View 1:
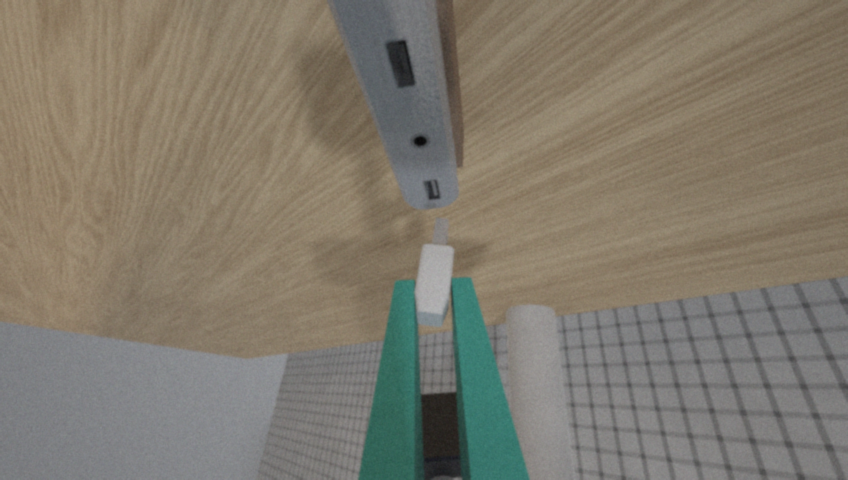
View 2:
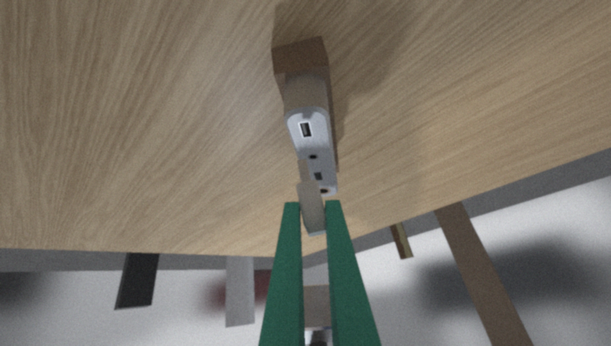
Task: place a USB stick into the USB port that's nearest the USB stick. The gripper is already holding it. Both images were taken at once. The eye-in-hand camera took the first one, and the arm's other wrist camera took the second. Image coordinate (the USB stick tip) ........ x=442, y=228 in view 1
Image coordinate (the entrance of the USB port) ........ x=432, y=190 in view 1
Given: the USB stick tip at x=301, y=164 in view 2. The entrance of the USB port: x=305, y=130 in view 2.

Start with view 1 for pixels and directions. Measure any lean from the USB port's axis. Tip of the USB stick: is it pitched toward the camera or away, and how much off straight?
Away, 6°
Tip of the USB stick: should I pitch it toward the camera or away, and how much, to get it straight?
Toward, 6°
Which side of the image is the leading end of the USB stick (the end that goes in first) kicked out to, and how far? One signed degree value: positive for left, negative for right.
-9°
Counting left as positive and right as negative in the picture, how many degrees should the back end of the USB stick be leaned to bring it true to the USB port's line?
-9°
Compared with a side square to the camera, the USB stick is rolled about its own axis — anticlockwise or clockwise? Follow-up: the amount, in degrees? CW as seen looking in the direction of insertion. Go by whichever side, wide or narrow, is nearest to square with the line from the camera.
anticlockwise, 4 degrees
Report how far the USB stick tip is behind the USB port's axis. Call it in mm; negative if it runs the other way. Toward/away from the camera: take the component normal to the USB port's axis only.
-2.8
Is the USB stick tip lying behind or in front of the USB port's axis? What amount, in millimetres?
in front, 2.8 mm
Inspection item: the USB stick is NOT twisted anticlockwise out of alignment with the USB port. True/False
True
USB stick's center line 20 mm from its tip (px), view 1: x=435, y=276
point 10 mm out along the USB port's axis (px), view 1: x=433, y=211
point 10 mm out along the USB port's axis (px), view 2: x=306, y=145
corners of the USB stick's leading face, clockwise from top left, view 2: x=296, y=160, x=306, y=158, x=306, y=168, x=298, y=170
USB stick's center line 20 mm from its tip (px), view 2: x=310, y=202
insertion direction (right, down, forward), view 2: [-0.03, -0.88, 0.48]
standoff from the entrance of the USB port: 19.4 mm
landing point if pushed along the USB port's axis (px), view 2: x=301, y=133
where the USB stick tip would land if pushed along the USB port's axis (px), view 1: x=439, y=185
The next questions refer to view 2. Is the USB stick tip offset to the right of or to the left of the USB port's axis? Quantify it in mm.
left, 2.6 mm
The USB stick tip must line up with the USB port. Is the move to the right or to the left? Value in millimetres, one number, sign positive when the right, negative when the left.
2.6
